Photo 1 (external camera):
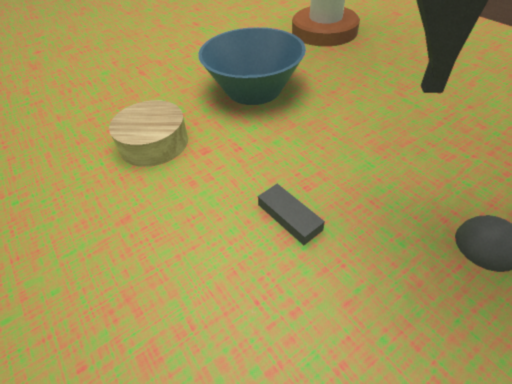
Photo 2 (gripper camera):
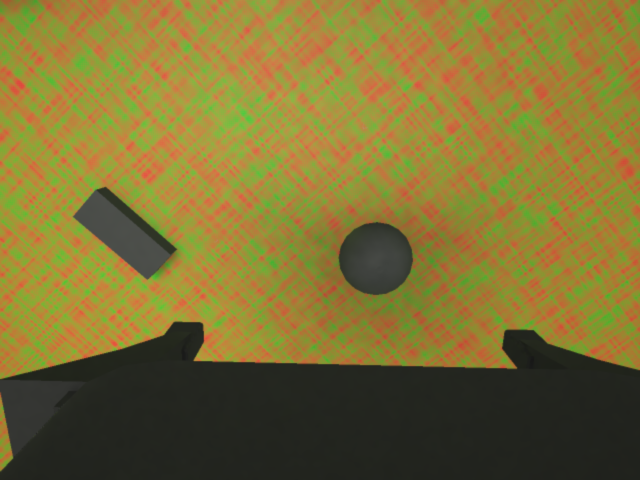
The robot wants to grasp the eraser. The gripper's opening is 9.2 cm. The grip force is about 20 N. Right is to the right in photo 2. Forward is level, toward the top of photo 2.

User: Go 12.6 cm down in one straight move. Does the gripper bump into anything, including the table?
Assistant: Yes.
